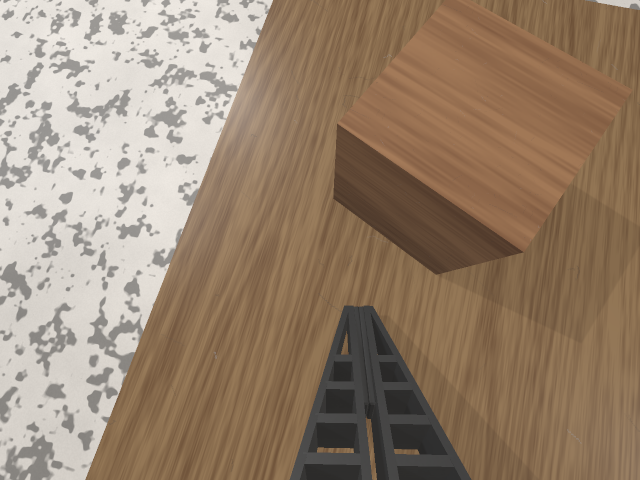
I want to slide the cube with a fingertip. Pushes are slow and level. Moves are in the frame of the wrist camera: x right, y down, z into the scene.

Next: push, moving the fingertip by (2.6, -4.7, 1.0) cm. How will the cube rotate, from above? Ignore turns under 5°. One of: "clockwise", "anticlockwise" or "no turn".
no turn

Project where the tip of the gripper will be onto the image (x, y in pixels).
(407, 215)
